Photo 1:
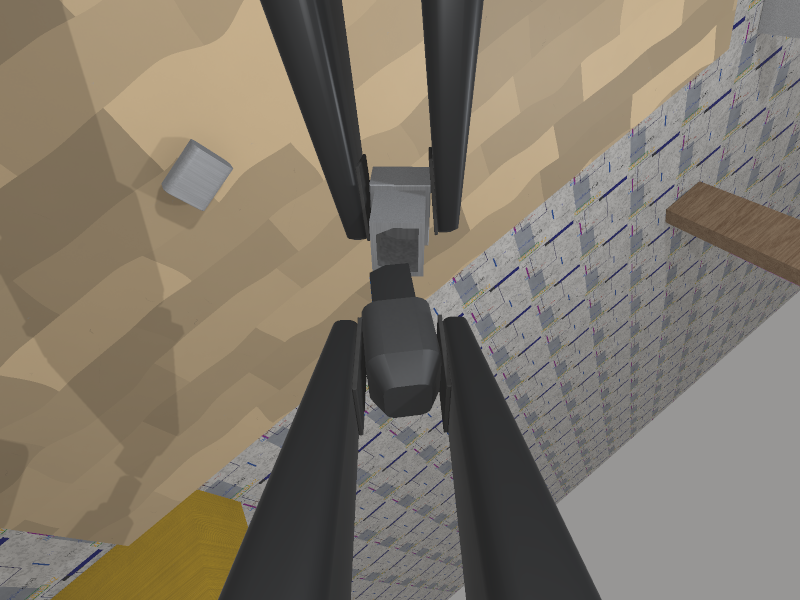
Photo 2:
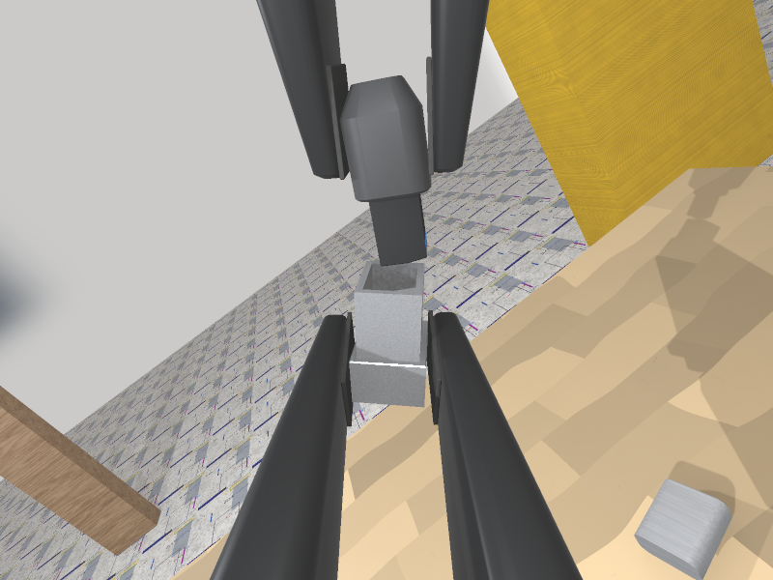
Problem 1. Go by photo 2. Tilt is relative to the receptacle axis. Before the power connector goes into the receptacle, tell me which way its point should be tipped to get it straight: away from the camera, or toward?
Away
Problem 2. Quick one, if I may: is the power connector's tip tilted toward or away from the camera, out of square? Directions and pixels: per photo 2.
Toward
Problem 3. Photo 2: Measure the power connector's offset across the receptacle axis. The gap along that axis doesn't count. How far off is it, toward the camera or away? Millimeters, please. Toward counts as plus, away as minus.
-9.7 mm
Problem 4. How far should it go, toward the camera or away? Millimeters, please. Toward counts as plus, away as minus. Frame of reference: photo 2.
+9.7 mm
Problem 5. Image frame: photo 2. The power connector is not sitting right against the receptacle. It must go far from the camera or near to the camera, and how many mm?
Near to the camera, by 9.7 mm.
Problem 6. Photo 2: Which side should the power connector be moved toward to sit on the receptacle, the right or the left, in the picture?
left
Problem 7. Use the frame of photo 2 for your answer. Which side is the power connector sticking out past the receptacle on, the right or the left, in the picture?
right
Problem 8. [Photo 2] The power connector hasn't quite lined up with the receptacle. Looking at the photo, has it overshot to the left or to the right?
It has overshot to the right.
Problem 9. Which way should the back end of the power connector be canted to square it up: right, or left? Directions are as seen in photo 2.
It should be canted right.
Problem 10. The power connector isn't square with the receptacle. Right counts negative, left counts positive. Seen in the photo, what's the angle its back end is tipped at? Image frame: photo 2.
10°
